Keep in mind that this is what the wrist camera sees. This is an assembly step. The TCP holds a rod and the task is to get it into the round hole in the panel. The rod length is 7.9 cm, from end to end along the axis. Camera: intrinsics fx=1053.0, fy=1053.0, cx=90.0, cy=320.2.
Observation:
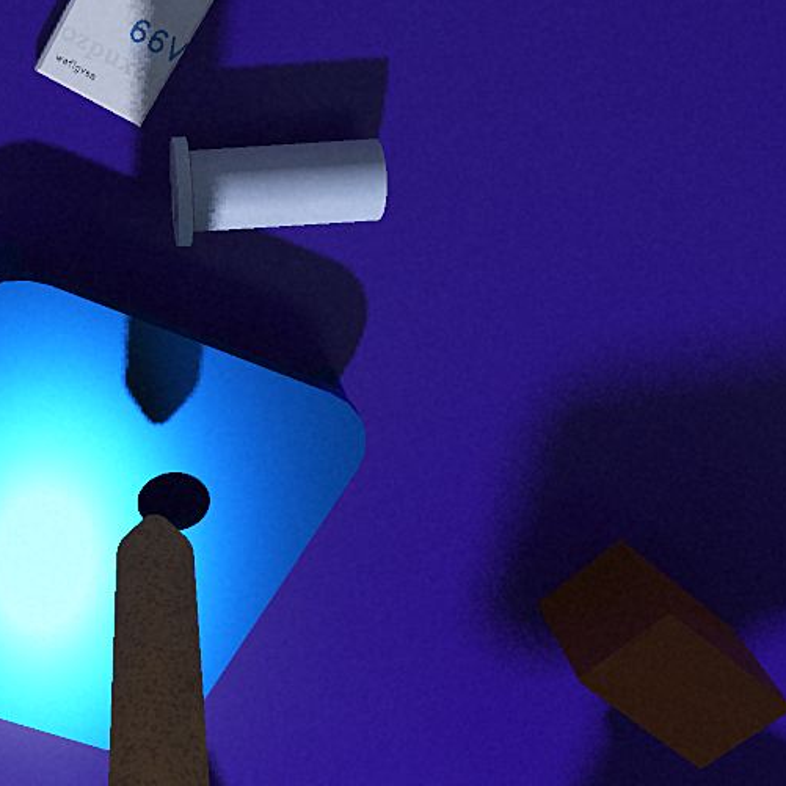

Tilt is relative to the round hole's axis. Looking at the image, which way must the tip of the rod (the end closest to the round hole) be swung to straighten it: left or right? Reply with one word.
left
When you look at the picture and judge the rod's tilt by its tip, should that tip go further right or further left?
The tip should go further left.
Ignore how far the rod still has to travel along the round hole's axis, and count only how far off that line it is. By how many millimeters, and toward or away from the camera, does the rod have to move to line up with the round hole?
6.0 mm away from the camera.
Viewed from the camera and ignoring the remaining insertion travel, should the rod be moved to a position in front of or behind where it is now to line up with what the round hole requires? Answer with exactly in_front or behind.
behind
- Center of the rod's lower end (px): [154, 526]
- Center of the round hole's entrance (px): [173, 502]
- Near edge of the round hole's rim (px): [170, 472]
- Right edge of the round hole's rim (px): [210, 498]
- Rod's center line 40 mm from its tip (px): [157, 736]
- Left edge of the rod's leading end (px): [139, 527]
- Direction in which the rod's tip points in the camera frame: [0.04, -0.45, 0.89]
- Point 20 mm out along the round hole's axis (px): [183, 584]
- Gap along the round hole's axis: 13.3 mm
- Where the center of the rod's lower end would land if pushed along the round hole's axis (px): [149, 474]
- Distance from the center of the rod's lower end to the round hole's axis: 6.9 mm
